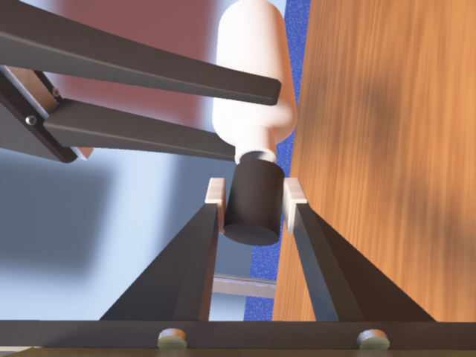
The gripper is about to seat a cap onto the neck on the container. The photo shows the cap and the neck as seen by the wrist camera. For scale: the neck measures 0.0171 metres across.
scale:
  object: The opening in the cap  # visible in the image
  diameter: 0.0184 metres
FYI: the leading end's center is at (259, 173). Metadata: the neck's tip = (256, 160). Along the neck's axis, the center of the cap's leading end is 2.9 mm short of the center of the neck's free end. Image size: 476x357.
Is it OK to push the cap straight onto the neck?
No. Swing the cap's rear end 9° to the right and 3° further from the camera, pivoting on its leading end. Shift the cap 1.2 mm to the left and 5.8 mm nearer to the camera. Then guide it straight on.

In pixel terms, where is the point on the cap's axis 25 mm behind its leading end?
(251, 228)

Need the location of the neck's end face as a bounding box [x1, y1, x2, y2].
[235, 148, 276, 171]

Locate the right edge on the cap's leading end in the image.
(284, 176)

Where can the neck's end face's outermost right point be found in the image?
(276, 159)

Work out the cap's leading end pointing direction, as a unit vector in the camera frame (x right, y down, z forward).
[0.16, -0.83, 0.53]

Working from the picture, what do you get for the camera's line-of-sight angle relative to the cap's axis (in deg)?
57°

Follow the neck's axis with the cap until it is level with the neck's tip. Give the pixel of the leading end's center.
(259, 168)

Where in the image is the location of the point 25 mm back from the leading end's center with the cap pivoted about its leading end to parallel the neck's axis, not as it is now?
(261, 229)
